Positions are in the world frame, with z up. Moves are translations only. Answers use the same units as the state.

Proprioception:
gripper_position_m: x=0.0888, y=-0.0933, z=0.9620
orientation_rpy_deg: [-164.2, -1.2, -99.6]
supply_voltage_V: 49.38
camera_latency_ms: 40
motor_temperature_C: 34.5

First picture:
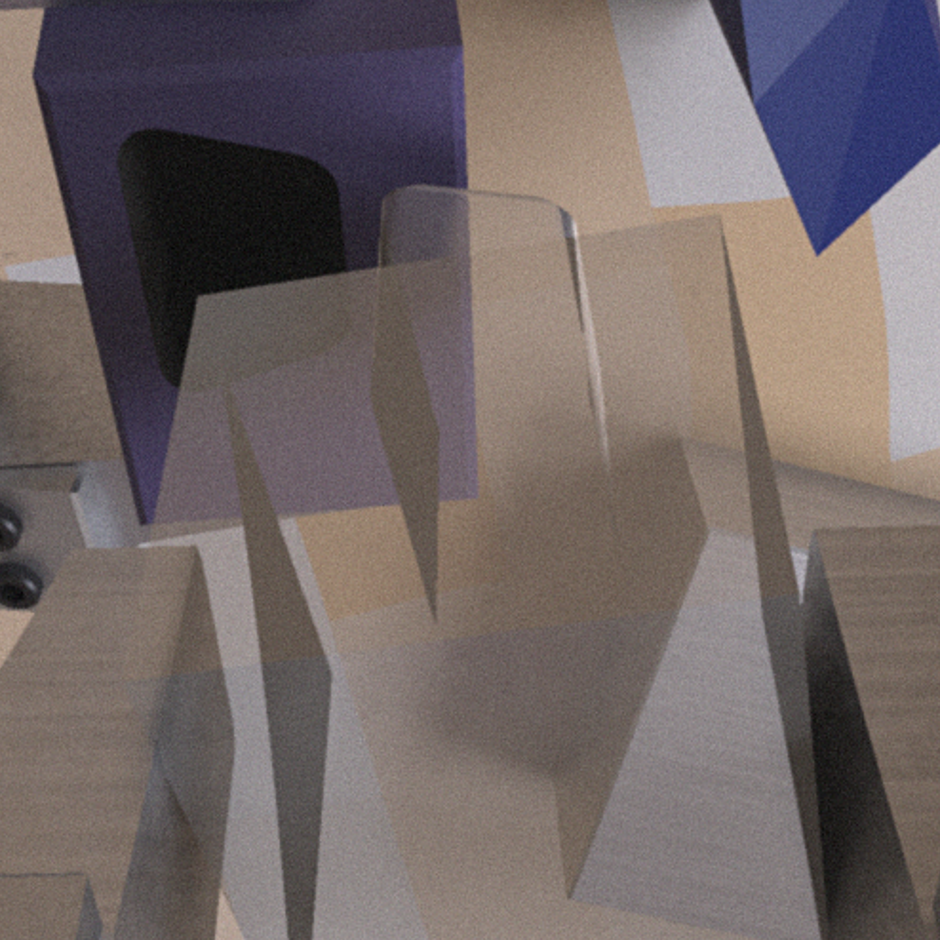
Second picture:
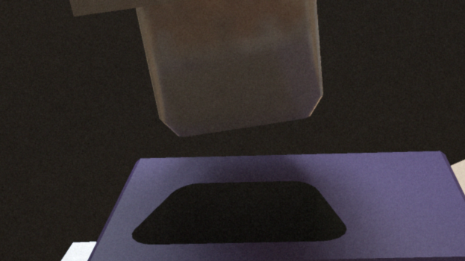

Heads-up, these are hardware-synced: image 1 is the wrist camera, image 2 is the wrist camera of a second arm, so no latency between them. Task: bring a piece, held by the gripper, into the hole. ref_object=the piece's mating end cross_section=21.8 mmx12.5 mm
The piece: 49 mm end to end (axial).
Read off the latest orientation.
[-164.2, -1.2, -99.6]
